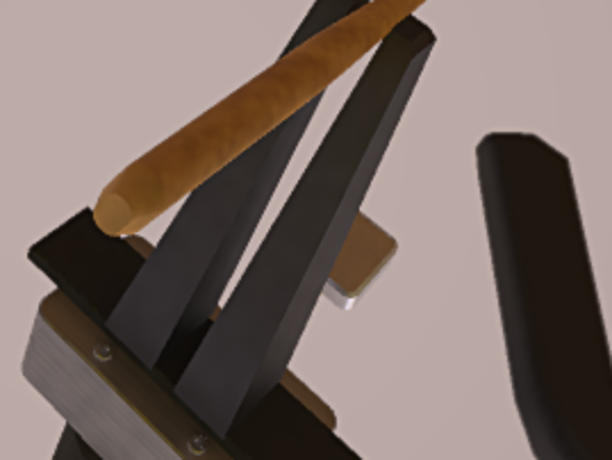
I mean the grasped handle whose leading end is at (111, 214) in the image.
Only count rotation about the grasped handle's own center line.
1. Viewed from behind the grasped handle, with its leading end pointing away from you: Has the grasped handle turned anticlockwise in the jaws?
yes
